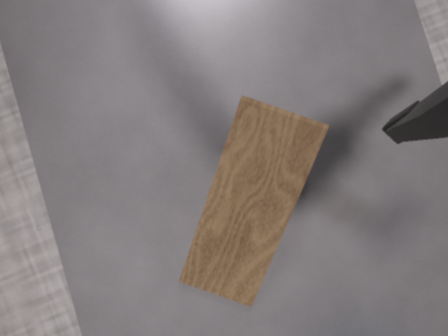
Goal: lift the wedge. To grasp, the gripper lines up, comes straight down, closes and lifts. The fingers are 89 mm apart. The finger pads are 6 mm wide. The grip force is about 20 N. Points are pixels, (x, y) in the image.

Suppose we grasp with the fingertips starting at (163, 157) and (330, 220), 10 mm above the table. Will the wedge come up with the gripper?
Yes
